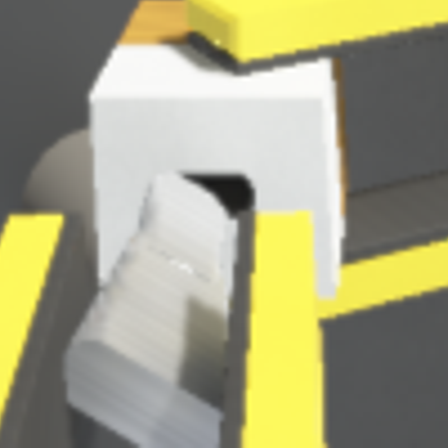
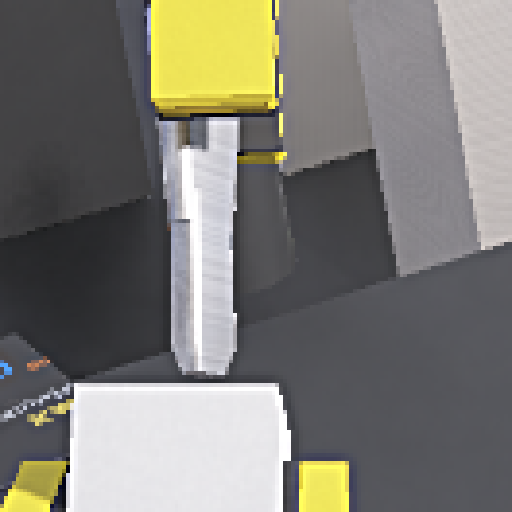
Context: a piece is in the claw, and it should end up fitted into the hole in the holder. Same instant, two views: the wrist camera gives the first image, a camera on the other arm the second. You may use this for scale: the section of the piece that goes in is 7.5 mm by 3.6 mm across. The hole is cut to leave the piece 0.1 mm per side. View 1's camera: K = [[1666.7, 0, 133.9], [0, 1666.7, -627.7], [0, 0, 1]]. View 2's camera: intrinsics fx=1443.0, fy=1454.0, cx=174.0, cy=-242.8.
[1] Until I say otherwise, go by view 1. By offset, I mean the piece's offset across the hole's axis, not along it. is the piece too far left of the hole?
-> yes
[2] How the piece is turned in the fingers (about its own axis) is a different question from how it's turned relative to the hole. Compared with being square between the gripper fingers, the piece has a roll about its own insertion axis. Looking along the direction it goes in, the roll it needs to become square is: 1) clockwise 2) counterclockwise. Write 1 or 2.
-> 2
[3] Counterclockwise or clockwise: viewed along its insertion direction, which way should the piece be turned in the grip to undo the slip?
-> It should be turned counterclockwise in the grip.
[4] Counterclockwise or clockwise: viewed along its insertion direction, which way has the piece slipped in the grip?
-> It has slipped clockwise in the grip.
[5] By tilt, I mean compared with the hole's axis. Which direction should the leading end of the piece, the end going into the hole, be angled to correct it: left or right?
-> right
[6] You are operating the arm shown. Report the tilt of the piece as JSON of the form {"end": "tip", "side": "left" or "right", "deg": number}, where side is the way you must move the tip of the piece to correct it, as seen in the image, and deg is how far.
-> {"end": "tip", "side": "right", "deg": 4}
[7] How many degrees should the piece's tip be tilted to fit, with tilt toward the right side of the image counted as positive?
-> 4°
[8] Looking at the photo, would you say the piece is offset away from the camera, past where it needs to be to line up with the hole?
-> No
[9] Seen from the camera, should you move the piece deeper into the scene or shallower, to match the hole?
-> Deeper
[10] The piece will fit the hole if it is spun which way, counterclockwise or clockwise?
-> counterclockwise
